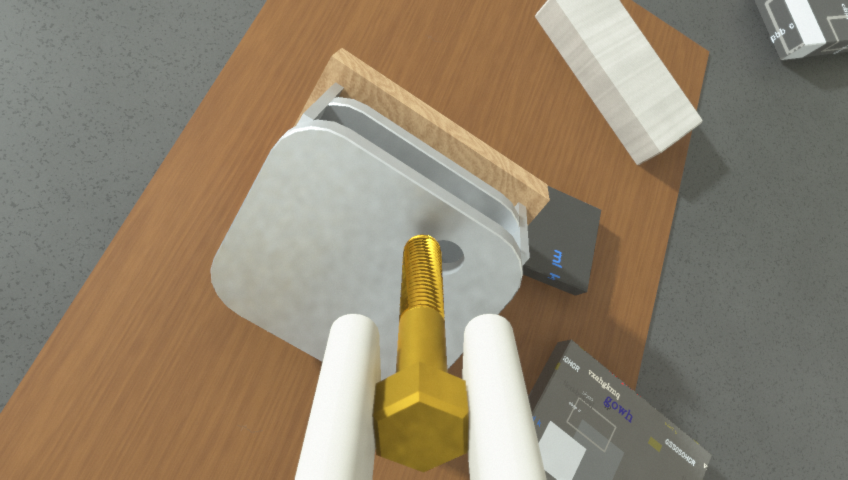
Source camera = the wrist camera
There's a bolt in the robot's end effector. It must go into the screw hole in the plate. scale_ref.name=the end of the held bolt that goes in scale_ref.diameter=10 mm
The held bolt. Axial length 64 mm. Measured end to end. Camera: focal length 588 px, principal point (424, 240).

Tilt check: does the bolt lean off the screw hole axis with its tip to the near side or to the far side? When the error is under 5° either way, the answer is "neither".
neither
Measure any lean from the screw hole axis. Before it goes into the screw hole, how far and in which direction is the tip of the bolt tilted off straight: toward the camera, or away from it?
3° away from the camera
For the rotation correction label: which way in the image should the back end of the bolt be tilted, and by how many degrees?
Left, 7°
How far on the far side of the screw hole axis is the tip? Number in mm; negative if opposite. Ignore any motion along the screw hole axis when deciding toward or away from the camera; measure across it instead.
-4.1
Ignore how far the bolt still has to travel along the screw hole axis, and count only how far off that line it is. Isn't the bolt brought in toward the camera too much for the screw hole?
Yes
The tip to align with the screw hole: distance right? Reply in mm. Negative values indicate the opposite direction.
6.1
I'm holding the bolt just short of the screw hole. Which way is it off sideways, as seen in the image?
Left.
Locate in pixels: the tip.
(422, 250)
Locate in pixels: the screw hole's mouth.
(444, 257)
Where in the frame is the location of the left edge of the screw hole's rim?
(424, 253)
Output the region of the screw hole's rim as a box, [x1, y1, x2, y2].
[424, 240, 464, 274]
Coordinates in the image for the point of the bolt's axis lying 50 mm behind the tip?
(421, 378)
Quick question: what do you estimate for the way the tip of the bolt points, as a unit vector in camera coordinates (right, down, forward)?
[0.00, -0.46, 0.89]
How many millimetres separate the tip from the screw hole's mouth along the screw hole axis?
5.7 mm
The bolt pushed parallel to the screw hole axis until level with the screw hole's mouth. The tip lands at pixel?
(424, 240)
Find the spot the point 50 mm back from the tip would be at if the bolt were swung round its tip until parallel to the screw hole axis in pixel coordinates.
(389, 383)
